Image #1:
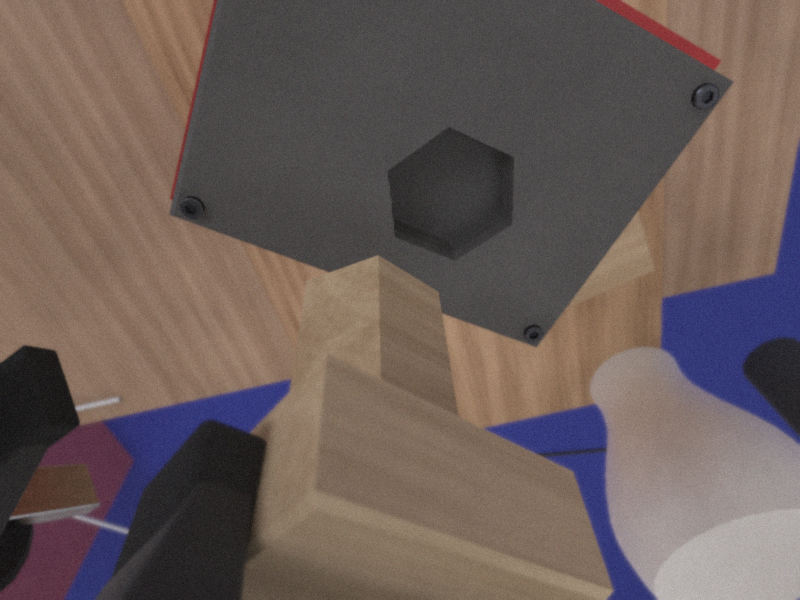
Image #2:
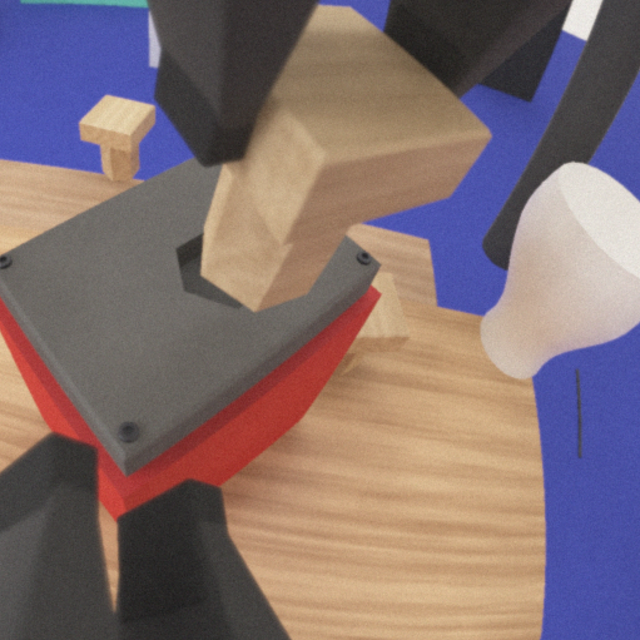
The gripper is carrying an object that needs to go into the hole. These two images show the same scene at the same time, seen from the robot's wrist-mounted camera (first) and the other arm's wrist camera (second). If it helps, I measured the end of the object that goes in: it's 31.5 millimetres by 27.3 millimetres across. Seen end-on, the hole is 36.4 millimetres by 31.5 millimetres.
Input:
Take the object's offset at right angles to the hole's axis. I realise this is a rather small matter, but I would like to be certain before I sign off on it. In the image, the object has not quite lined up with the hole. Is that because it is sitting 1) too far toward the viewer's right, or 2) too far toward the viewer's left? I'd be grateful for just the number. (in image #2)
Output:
1
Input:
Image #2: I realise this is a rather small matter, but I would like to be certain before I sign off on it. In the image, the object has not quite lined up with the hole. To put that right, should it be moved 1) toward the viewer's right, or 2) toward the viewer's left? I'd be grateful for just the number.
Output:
2
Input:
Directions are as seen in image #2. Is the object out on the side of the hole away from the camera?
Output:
No
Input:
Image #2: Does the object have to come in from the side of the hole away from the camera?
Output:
No
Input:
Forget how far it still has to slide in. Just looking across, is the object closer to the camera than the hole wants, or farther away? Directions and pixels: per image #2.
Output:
closer
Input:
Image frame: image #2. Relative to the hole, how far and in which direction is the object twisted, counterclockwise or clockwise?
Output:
It's twisted 14° clockwise.
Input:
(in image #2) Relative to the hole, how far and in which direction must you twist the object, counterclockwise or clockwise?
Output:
Twist it 14° counterclockwise.
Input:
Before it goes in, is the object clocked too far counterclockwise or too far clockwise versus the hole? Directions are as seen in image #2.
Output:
clockwise
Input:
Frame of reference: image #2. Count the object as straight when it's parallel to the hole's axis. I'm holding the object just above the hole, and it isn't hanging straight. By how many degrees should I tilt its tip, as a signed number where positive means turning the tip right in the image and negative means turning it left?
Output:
8°
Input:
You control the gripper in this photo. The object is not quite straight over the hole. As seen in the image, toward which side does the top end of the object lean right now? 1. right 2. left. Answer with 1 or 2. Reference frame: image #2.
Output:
1
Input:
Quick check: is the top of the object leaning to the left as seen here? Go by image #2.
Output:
No.
